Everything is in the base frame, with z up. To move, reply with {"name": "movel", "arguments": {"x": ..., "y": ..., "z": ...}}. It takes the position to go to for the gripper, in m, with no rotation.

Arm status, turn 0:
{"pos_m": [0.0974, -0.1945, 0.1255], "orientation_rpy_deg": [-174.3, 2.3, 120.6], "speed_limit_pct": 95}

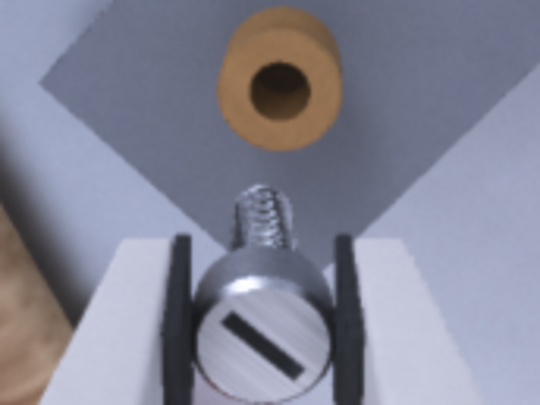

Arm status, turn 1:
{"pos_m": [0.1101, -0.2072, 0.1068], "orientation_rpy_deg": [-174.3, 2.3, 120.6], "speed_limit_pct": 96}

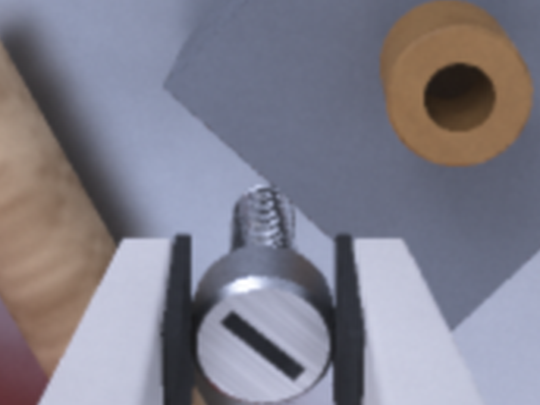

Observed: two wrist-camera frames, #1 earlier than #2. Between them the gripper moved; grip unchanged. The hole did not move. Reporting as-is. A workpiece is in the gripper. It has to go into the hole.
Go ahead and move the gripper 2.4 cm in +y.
{"name": "movel", "arguments": {"x": 0.1101, "y": -0.1832, "z": 0.1068}}

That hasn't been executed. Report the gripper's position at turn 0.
[0.0974, -0.1945, 0.1255]

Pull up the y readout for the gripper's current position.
-0.2072
